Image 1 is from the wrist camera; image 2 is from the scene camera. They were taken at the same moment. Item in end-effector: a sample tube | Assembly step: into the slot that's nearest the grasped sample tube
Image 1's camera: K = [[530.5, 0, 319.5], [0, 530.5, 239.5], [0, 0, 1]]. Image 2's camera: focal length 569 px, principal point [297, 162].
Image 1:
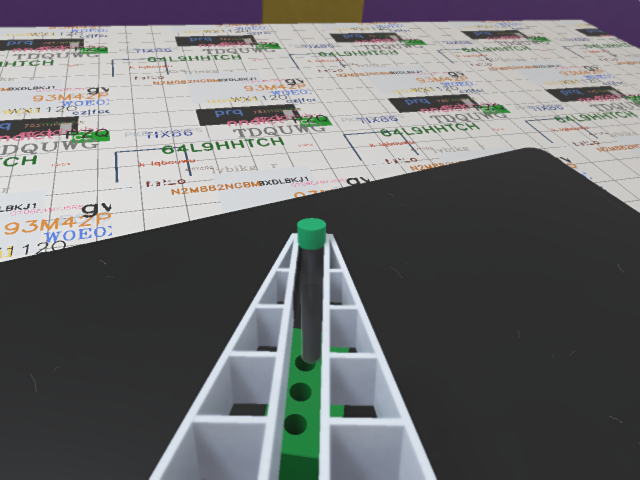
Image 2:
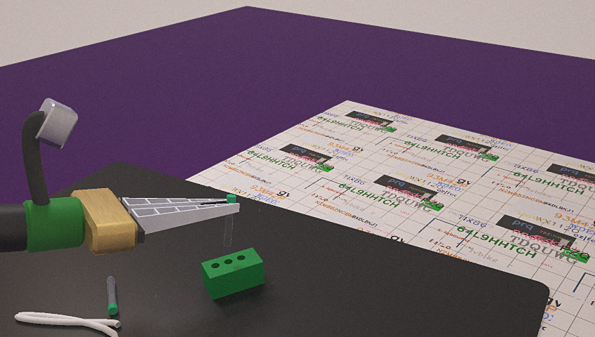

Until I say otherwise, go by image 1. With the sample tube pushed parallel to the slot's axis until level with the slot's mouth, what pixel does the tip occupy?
[307, 393]

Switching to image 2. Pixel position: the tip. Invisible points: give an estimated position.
[227, 245]

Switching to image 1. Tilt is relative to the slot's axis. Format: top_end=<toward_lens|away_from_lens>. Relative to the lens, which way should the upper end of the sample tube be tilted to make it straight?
top_end=toward_lens

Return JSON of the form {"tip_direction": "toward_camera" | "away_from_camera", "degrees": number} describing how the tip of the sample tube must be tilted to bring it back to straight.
{"tip_direction": "away_from_camera", "degrees": 12.3}

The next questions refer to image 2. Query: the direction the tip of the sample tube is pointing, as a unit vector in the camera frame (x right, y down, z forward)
[-0.12, 0.95, 0.28]

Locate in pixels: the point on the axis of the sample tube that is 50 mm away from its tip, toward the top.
[230, 202]

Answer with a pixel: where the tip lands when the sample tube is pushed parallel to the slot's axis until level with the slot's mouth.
[228, 263]

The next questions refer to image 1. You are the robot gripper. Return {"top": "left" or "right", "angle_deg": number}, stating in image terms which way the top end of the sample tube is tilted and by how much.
{"top": "left", "angle_deg": 5.3}

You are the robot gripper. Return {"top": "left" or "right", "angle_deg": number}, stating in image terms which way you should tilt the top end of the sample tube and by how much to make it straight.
{"top": "right", "angle_deg": 5.3}

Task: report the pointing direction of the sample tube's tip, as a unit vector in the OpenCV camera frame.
[0.00, 0.89, 0.45]

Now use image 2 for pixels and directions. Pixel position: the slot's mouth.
[228, 261]

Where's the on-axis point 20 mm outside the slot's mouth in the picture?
[226, 246]

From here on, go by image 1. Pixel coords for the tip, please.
[311, 357]

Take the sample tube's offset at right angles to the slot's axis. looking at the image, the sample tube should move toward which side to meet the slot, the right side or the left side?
the left side

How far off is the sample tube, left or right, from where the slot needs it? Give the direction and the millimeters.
3.1 mm right

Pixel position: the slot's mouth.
[300, 391]

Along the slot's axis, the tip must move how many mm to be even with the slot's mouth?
24.2 mm

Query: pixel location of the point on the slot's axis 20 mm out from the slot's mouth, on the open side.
[303, 362]

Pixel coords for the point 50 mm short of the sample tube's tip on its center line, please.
[311, 244]
